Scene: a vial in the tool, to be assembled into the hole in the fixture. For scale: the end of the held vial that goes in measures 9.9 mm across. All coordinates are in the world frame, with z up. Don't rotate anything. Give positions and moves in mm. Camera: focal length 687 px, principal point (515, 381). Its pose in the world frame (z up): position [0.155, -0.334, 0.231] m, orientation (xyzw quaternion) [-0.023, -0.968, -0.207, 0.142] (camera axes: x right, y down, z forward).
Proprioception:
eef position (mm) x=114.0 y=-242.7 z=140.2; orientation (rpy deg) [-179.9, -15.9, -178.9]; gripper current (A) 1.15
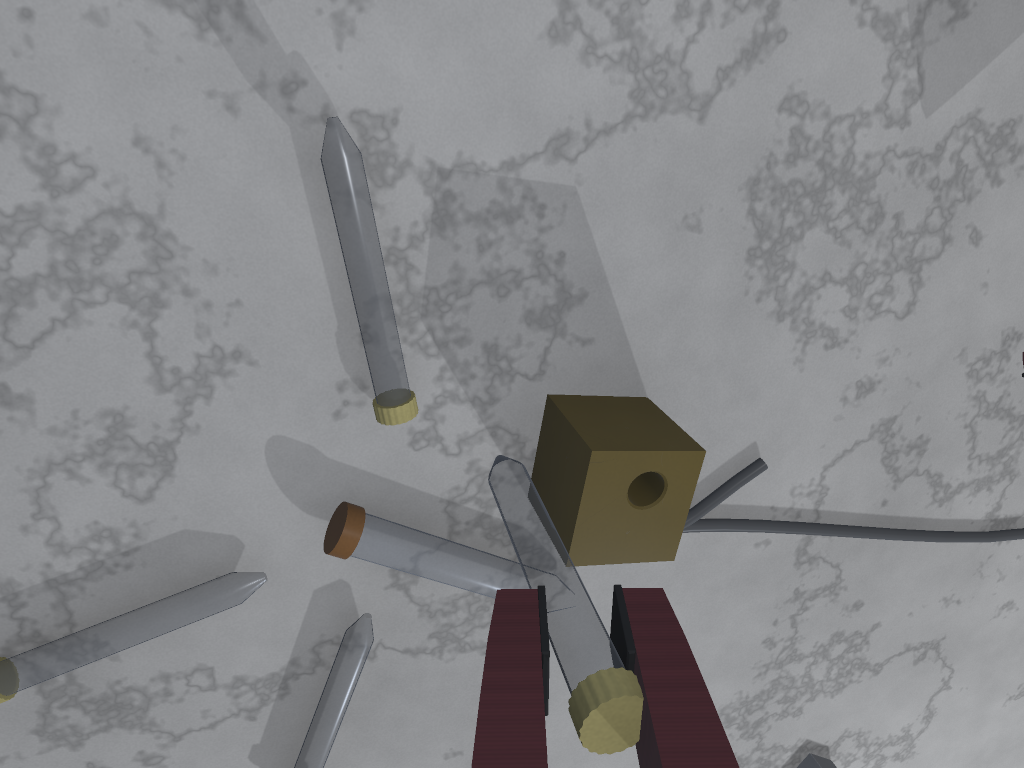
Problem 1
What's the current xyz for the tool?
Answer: x=114.0 y=-242.7 z=140.2
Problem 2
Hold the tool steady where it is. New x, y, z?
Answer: x=114.0 y=-242.7 z=140.2
